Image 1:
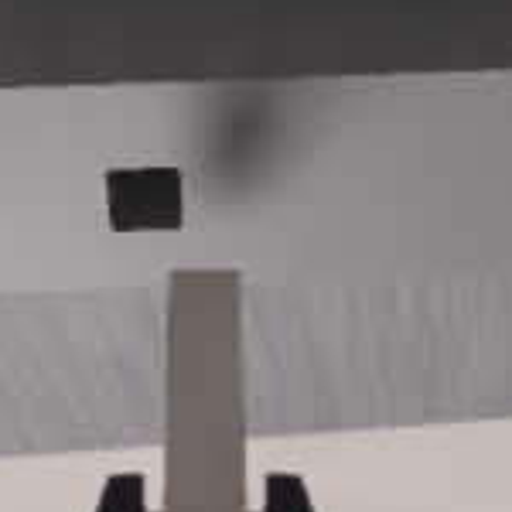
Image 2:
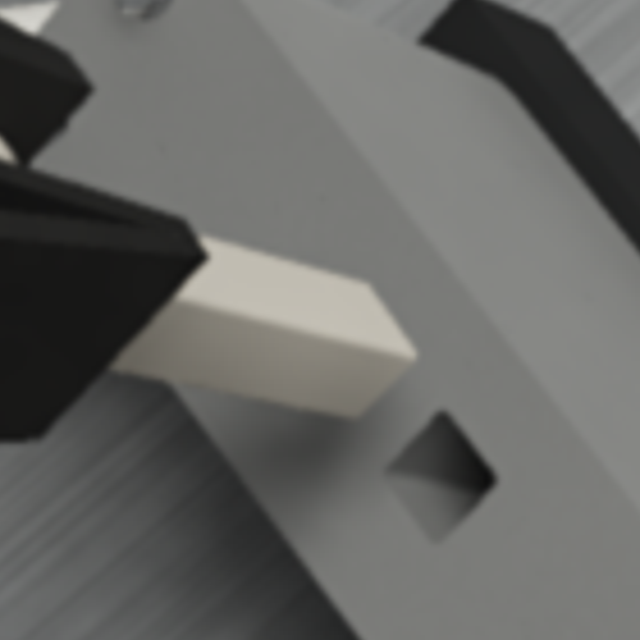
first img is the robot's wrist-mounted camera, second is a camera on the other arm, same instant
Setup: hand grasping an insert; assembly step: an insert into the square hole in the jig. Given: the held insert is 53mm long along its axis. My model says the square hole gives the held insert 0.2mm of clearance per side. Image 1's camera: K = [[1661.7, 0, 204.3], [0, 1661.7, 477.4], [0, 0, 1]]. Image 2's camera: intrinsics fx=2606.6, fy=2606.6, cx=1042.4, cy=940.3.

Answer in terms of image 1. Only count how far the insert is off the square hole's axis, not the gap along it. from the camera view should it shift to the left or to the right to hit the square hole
to the left
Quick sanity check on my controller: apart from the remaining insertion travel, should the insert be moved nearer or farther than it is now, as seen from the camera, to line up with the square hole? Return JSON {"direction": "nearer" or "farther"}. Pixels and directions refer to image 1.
{"direction": "nearer"}
